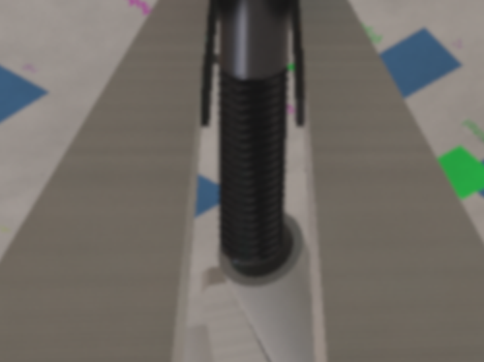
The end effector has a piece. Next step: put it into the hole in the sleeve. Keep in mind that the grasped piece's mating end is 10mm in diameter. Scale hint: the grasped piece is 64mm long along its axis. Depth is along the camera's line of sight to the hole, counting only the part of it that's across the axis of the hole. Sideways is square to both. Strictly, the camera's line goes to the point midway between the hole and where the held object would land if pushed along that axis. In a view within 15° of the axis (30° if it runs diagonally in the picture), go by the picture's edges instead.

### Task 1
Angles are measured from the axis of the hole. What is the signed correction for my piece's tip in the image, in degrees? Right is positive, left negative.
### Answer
19°
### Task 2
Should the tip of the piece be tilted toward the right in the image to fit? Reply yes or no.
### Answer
yes
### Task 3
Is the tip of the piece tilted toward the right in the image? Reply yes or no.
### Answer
no
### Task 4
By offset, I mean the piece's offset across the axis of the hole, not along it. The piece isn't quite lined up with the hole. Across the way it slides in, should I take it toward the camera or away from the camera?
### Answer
away
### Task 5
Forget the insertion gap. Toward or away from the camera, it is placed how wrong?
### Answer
Too much toward the camera
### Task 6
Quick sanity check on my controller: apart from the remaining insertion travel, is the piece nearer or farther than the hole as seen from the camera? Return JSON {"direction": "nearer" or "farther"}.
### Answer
{"direction": "nearer"}
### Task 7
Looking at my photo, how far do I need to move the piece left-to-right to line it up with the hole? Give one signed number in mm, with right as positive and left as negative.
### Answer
+1.0 mm
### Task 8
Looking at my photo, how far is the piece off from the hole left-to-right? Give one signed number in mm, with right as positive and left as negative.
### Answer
-1.0 mm
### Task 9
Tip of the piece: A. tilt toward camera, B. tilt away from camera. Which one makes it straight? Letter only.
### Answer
B
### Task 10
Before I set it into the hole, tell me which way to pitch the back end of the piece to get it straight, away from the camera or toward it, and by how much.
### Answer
Toward the camera by 10°
